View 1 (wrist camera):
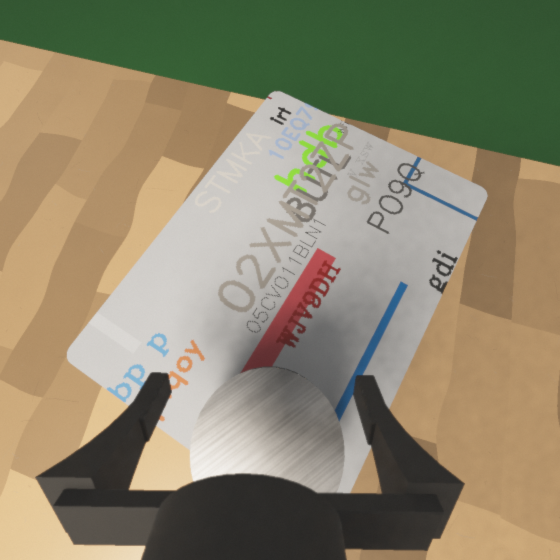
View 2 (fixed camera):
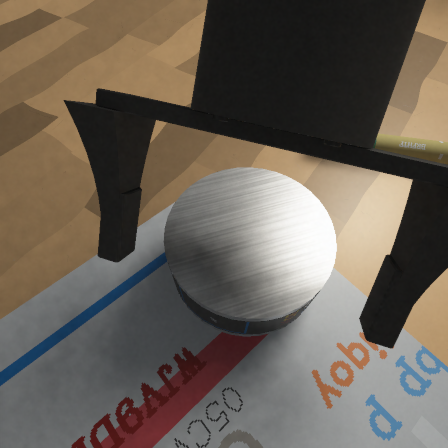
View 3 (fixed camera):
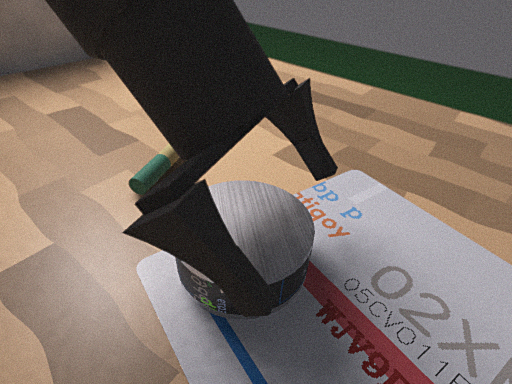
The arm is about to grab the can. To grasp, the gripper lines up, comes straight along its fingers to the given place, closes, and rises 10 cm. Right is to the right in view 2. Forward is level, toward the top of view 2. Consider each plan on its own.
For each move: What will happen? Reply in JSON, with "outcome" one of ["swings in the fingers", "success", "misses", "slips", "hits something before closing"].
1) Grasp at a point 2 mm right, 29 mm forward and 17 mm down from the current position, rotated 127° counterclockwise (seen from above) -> {"outcome": "success"}
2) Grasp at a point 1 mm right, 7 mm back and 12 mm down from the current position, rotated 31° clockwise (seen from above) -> {"outcome": "hits something before closing"}
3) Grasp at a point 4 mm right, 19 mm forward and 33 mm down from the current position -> {"outcome": "success"}
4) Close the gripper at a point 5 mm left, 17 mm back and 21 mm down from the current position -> {"outcome": "slips"}
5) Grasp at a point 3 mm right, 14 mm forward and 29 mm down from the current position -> {"outcome": "success"}
